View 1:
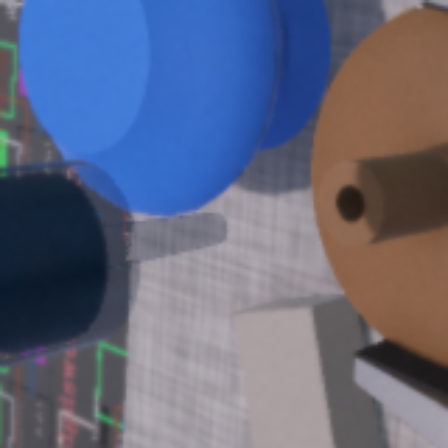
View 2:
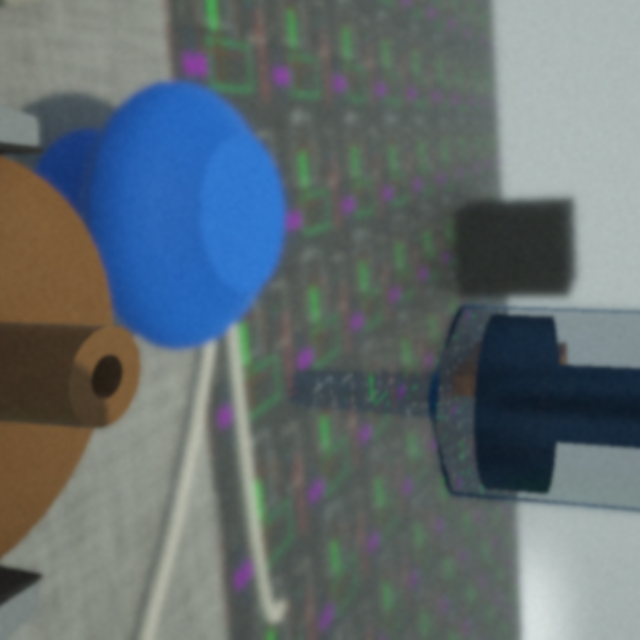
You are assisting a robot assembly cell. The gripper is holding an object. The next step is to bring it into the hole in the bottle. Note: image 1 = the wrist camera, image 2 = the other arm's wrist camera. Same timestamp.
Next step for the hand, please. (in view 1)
It's lined up and straight, so guide it straight in.
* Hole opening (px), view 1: [350, 204]
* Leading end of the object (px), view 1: [216, 228]
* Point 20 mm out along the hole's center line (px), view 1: [241, 222]
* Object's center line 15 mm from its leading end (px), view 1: [110, 246]
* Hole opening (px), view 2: [107, 376]
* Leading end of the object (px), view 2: [295, 387]
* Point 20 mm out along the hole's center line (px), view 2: [262, 385]
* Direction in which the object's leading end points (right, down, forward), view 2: [-0.97, 0.00, 0.22]
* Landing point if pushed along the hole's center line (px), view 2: [106, 376]
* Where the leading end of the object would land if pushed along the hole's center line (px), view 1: [351, 204]
